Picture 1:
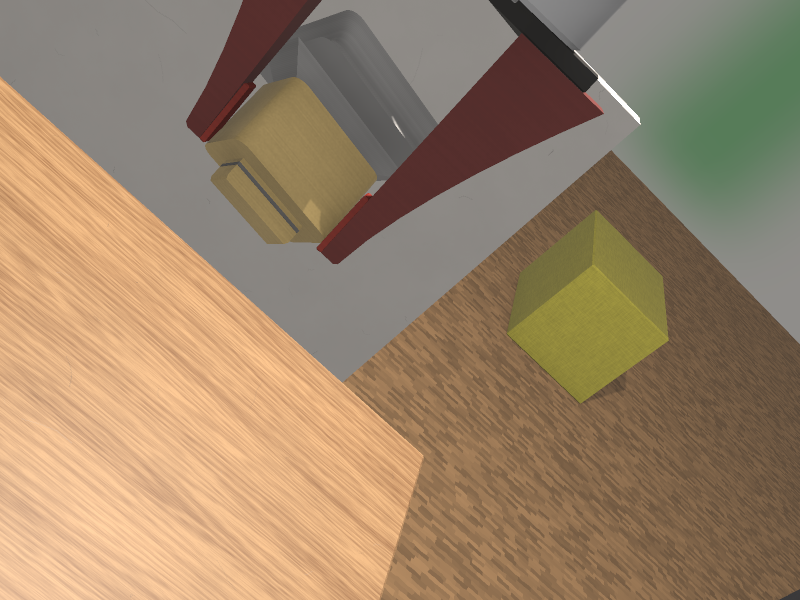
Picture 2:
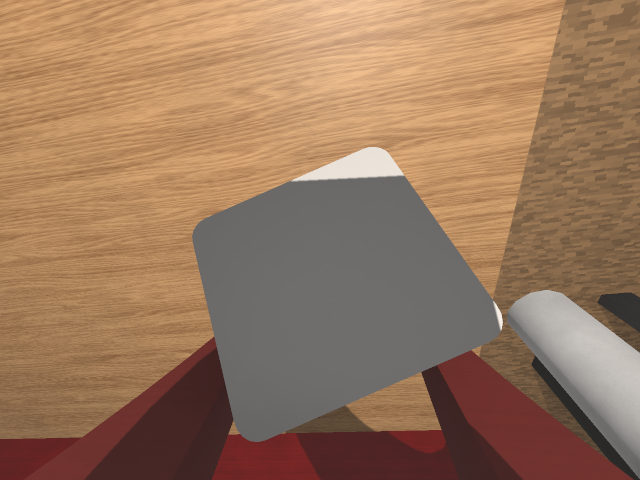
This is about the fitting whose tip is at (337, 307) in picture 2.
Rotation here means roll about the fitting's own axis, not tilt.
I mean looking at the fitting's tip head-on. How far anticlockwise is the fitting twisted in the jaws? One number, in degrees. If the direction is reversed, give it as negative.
-25
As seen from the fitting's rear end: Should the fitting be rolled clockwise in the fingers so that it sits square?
Yes
